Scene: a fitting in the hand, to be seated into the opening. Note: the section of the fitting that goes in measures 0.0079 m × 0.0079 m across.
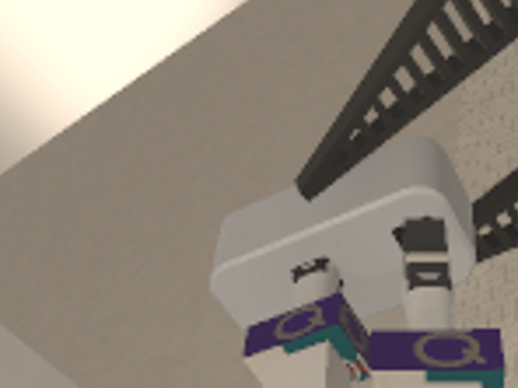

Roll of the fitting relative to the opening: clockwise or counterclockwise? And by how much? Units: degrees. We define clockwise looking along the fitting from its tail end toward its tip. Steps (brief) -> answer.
Across its tip, its midline runs from (403,233) to (443,233)
Matched to the opening, that would run from (405,240) to (442,226)
So it's rolled about 26° clockwise
So: clockwise, 26°

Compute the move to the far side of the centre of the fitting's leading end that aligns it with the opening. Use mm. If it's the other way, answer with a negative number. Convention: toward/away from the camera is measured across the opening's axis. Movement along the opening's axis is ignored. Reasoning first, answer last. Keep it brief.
Tip at (423,233), opening at (418,238)
Gap along the axis ≈ 8.1 mm
Pushed straight in, it lands at (423,209)
Its miss has a component of 28.4 px to the near side
Scale that way ≈ 4.02 px/mm
Offset = 28.4 / 4.02 = 7.1 mm
So: 7.1

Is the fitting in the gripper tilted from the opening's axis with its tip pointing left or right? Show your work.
Tip at (423,233)
30 mm back along its center line: (431,337)
If it were straight, that would be at (426,335)
The difference has a component of 5.3 px right
At about 5.69 px/mm, that's 5.3 / 5.69 = 0.9 mm
Its tail end leans asin(0.9 / 30) = 2° that way, so its tip points left
So: left

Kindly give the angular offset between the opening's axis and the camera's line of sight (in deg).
36°

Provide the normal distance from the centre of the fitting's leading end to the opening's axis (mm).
7.1 mm
